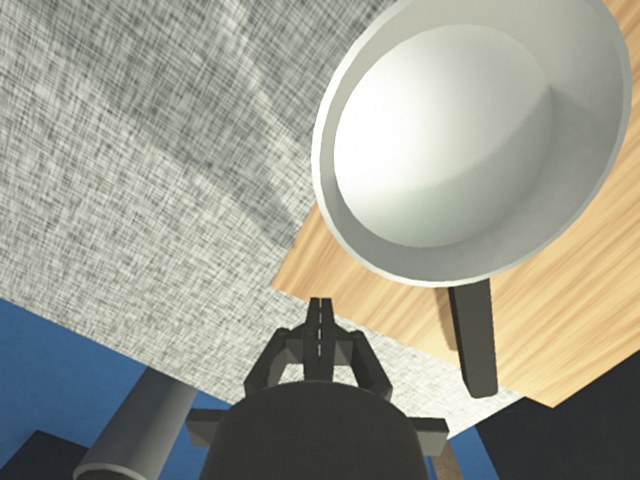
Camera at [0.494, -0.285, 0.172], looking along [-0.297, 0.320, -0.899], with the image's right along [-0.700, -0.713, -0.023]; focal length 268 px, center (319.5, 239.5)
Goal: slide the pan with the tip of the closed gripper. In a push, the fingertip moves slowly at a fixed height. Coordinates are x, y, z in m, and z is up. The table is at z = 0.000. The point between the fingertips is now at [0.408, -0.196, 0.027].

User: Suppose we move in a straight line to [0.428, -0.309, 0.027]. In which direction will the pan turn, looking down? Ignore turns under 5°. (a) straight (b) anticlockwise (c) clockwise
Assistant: c
